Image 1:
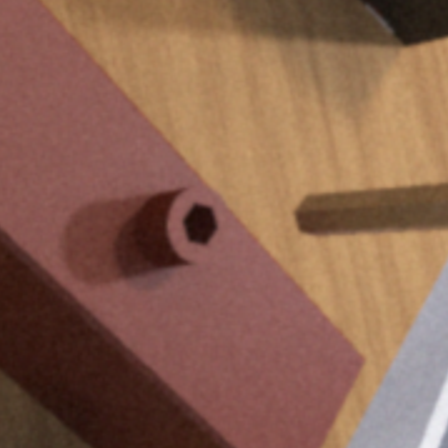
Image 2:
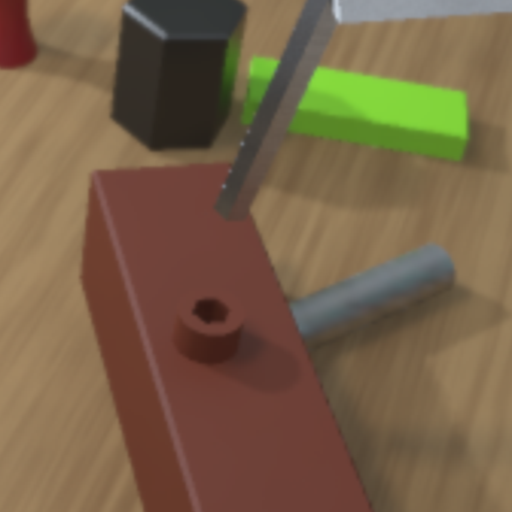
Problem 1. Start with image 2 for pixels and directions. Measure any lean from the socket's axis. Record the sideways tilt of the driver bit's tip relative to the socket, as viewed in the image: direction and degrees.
Left, 11°
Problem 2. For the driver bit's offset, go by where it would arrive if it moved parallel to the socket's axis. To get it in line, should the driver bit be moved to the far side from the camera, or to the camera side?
To the camera side, 1.5 mm.
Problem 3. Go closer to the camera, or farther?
Closer.
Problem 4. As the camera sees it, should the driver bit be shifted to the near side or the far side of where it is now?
the near side
